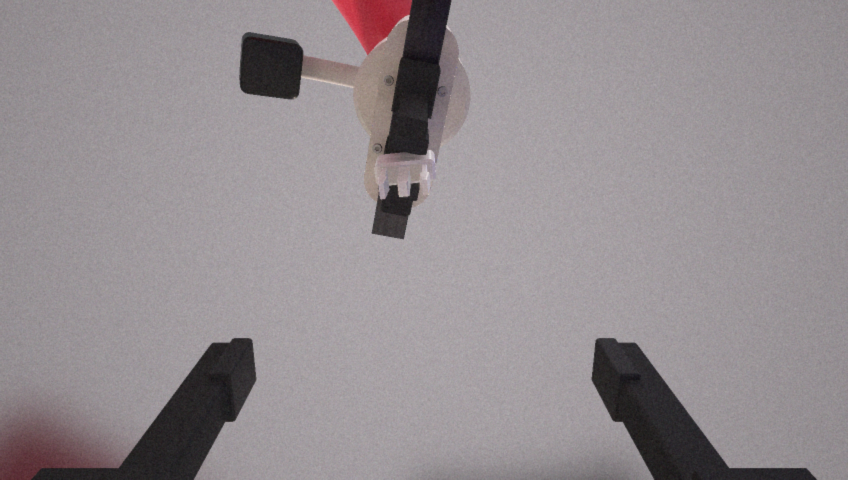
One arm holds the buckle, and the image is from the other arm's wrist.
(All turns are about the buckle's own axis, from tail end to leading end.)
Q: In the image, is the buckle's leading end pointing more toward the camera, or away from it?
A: toward
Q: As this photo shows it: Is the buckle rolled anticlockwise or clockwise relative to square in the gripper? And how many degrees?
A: anticlockwise, 17 deg
